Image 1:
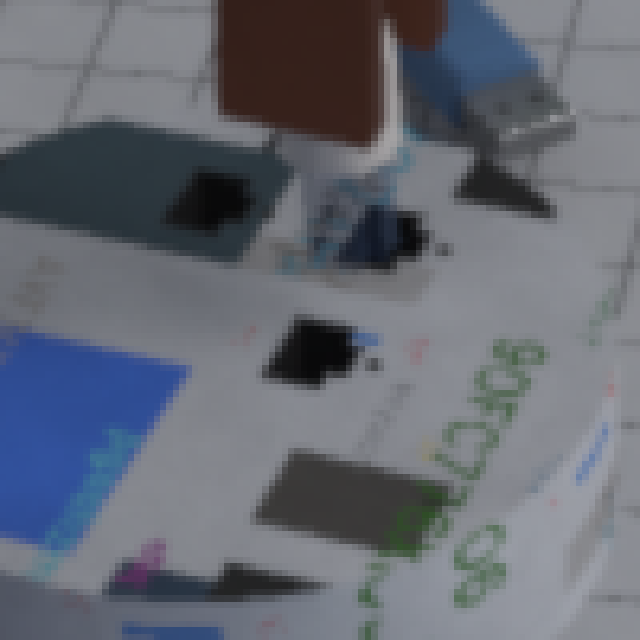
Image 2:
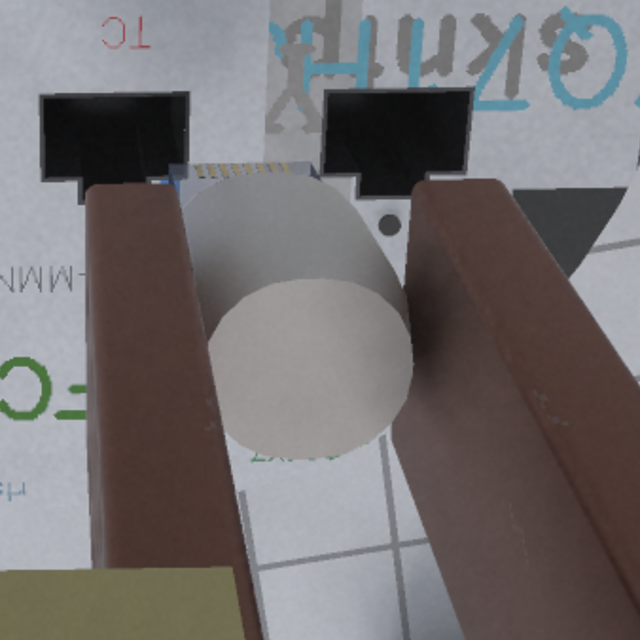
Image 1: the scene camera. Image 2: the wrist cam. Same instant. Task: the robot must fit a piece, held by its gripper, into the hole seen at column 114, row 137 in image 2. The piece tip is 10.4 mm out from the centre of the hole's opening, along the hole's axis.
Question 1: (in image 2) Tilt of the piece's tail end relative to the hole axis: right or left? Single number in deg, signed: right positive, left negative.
1

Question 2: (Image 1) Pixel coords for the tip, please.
(350, 244)

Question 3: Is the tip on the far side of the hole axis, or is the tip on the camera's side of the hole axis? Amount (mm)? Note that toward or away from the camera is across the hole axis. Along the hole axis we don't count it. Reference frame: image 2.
far side, 4.3 mm

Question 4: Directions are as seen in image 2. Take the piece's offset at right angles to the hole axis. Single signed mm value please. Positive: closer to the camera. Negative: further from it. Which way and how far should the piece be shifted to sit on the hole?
4.3

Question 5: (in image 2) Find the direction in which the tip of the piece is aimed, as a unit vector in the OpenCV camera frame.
[-0.02, -0.35, 0.94]

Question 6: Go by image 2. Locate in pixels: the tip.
(238, 200)

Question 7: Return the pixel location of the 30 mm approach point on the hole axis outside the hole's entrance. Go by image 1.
(300, 158)

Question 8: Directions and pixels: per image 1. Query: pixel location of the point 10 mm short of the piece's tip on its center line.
(344, 178)

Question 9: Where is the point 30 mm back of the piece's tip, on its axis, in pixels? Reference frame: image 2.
(297, 345)

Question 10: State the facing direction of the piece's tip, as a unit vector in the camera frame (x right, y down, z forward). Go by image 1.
[0.08, 0.84, 0.53]

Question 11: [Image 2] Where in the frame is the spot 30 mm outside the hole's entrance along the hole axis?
(133, 275)

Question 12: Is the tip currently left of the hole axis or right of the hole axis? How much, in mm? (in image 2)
right, 9.0 mm

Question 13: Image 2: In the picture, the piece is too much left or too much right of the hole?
Too much right

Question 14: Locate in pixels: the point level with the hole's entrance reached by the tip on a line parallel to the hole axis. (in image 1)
(353, 310)

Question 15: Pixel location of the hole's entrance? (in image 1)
(308, 352)

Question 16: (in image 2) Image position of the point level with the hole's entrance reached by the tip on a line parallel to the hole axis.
(224, 158)

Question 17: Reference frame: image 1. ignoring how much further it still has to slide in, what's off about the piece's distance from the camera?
it's too far

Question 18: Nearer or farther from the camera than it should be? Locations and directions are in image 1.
farther
